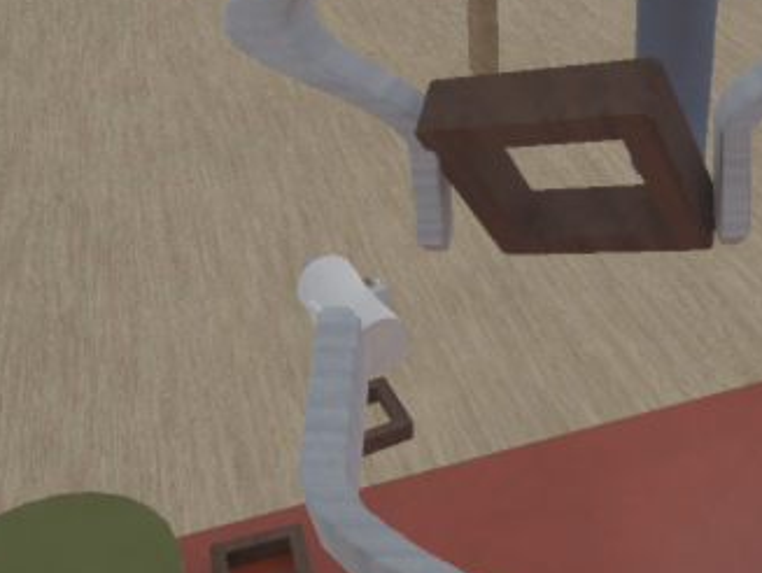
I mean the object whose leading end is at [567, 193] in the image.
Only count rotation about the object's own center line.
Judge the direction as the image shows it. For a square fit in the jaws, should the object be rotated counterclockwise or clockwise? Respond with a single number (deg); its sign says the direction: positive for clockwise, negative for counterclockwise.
17

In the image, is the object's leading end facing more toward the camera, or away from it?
Toward

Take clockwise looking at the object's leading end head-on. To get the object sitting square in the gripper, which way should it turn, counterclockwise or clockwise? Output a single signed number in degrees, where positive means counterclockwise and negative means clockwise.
-17

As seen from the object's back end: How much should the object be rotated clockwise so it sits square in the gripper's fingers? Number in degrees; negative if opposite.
-17

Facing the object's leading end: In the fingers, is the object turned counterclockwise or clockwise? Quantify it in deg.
Counterclockwise, 17 degrees
